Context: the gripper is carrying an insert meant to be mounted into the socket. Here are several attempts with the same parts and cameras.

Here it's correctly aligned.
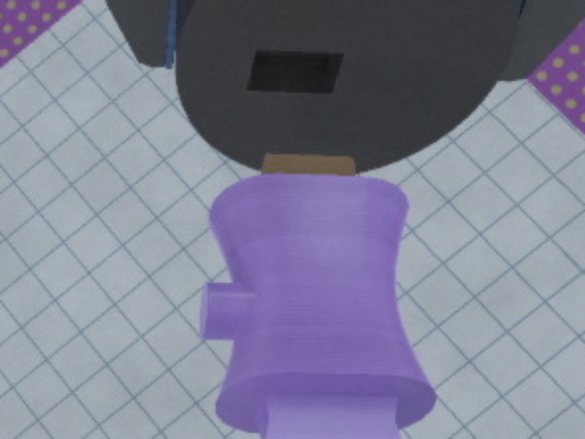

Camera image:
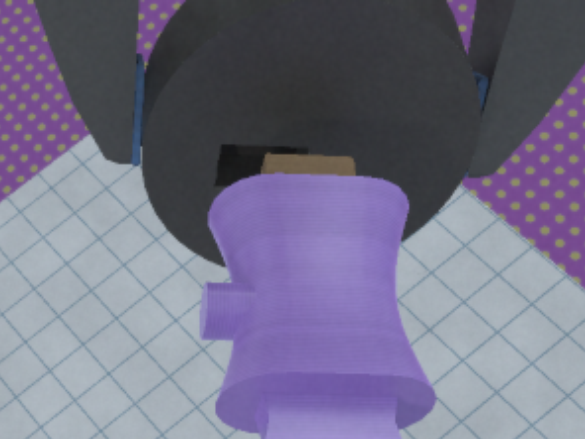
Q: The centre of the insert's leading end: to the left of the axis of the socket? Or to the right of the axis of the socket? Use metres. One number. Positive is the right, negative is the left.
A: 0.007
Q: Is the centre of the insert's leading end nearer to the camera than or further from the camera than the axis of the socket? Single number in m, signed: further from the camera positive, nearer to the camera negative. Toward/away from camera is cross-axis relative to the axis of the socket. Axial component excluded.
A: -0.004

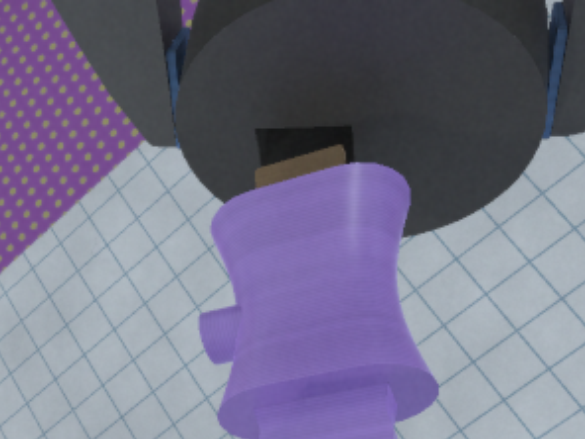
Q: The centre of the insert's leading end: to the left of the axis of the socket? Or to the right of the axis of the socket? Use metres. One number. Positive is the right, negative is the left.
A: 0.000
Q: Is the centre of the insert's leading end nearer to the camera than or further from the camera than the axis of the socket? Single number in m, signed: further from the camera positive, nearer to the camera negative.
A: 0.002

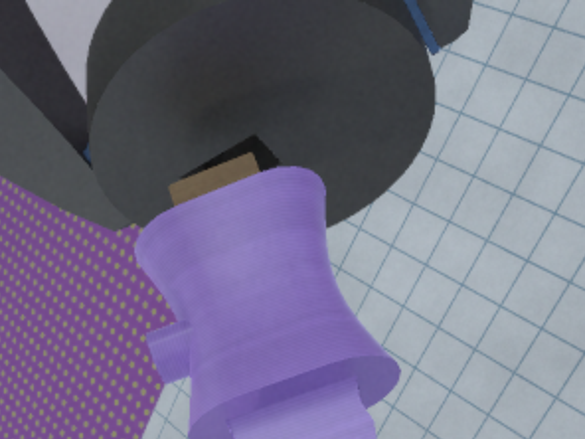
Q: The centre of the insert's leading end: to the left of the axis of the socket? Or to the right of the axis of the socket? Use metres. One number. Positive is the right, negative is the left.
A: -0.003
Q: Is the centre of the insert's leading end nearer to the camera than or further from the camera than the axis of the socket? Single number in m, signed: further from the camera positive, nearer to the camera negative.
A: -0.006
